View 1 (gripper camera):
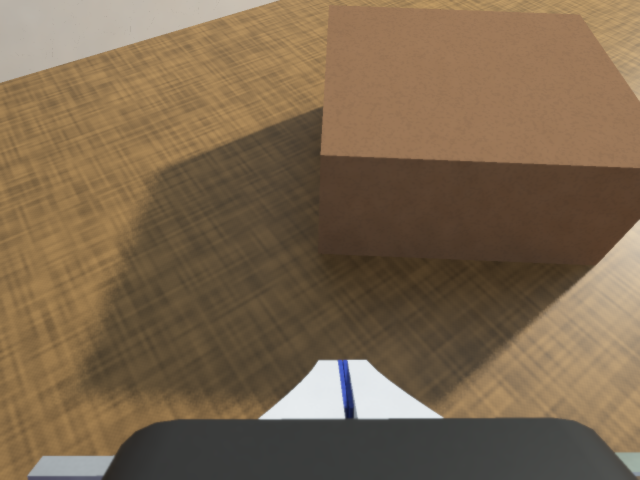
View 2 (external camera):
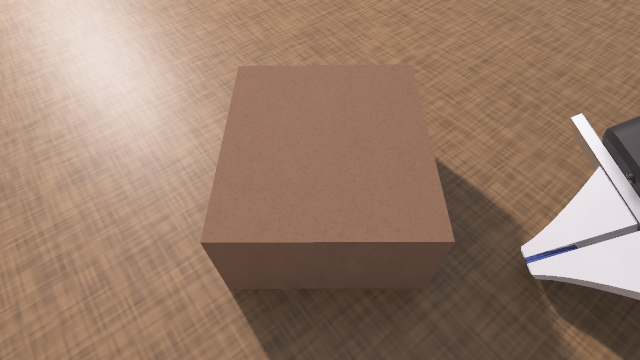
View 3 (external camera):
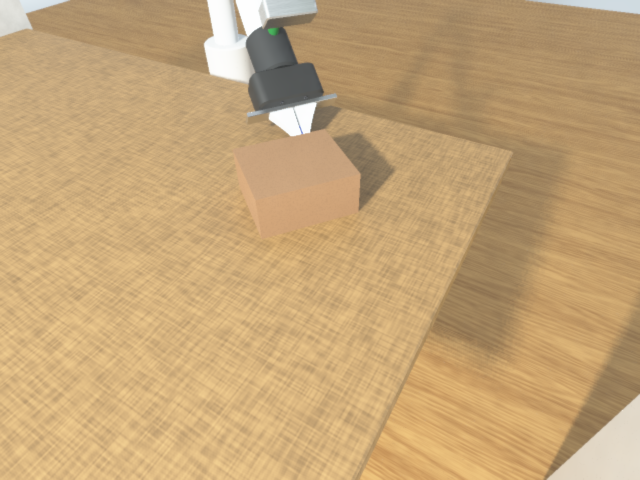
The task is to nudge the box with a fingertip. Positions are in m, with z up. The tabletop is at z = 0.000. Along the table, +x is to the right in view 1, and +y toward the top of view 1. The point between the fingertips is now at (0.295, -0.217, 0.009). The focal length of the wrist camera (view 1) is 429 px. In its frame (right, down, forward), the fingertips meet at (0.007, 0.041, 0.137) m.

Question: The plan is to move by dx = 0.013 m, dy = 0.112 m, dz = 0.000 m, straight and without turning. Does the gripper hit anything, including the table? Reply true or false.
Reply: true

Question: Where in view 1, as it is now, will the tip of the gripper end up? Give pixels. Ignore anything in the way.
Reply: (362, 139)

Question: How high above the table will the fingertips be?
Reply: 0.009 m

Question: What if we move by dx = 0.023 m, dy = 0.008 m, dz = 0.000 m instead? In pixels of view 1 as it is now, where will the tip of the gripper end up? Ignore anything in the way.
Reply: (409, 346)

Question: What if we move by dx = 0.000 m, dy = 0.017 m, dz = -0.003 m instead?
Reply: (340, 323)

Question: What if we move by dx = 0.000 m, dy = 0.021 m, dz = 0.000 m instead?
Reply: (340, 309)
